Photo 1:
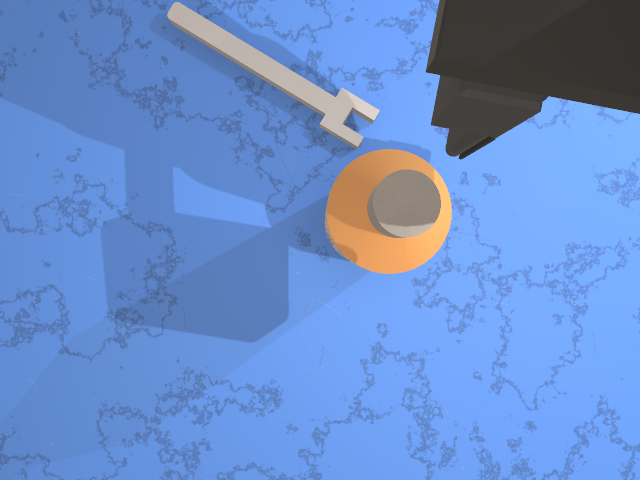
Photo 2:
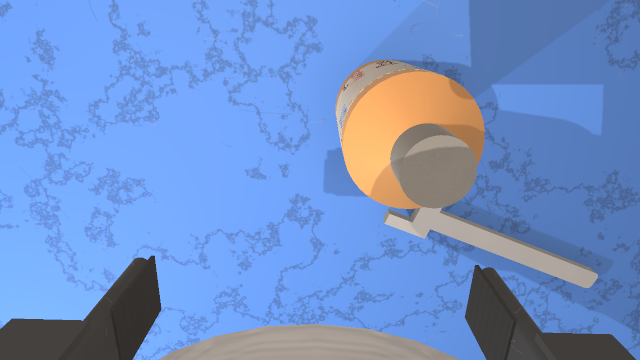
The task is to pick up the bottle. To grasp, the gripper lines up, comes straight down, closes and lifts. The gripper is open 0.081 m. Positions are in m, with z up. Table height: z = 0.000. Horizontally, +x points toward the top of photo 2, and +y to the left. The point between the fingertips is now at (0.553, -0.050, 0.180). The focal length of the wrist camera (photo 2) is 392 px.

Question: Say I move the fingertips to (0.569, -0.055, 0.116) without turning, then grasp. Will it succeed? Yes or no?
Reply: No

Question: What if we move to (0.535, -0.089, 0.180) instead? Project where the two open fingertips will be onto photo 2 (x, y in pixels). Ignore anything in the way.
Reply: (310, 338) and (602, 345)

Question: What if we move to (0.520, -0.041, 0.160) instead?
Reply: (168, 329) and (408, 335)

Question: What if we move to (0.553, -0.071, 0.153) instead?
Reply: (254, 233) and (502, 240)

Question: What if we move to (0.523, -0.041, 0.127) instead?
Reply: (196, 268) and (392, 273)

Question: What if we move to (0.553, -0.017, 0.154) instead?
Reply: (86, 234) and (337, 242)

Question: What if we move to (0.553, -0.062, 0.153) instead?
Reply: (226, 233) and (474, 240)

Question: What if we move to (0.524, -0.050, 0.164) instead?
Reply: (190, 329) and (439, 335)

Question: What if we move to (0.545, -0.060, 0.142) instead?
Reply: (231, 238) and (456, 245)
